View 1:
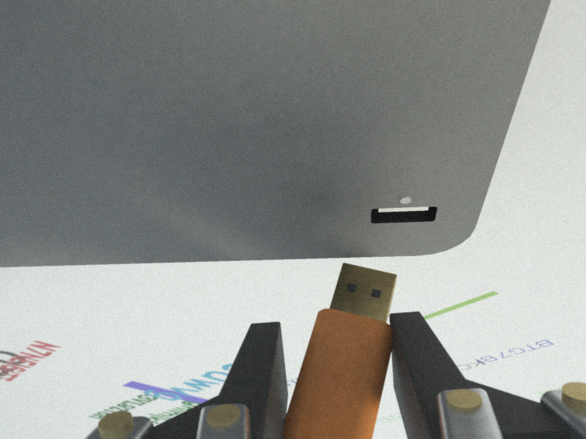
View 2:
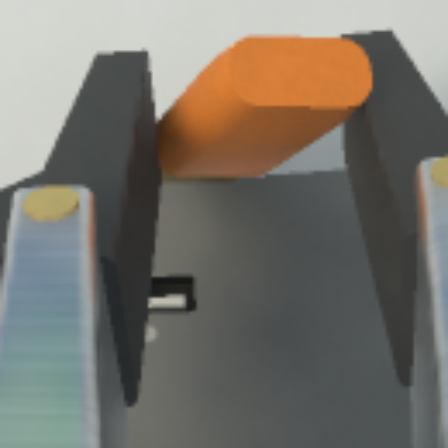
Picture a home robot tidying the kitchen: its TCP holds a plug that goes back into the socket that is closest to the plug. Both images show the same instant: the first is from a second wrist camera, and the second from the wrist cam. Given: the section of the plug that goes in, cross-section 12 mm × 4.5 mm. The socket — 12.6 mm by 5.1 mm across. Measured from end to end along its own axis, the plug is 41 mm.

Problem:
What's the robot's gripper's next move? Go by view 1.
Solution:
Tilt the plug's tail end 16° to the right, pivoting on its leading end. Shift the plug 7.9 mm to the right and 16.4 mm toward the viewer. Then push it straight in.
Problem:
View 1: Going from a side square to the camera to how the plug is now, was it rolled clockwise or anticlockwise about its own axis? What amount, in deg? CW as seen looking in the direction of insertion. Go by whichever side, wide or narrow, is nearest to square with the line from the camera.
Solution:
anticlockwise, 6°
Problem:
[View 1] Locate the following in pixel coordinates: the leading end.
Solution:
(369,272)
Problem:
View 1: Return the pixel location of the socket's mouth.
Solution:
(403,215)
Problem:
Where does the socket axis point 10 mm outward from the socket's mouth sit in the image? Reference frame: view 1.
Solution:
(408,259)
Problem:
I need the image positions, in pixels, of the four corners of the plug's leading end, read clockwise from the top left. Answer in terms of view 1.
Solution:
(342,261), (397,273), (396,283), (343,271)
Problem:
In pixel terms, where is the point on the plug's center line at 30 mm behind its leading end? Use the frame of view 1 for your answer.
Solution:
(333,406)
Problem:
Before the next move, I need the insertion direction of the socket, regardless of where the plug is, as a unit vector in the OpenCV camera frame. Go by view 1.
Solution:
[0.03, -0.83, 0.56]
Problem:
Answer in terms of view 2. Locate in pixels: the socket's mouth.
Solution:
(147,295)
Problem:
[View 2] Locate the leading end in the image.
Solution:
(189,167)
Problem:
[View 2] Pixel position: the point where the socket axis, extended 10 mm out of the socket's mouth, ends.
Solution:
(143,289)
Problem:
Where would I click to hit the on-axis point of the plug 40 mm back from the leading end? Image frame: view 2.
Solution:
(297,75)
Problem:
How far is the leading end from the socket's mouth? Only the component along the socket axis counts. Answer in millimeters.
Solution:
3.3 mm
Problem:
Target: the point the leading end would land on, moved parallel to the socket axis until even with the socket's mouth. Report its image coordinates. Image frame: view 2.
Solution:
(189,172)
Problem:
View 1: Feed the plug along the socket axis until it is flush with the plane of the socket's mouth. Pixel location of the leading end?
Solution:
(368,259)
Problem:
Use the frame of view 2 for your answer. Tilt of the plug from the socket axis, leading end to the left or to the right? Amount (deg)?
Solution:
left, 16°
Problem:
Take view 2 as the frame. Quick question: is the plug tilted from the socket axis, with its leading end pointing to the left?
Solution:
yes
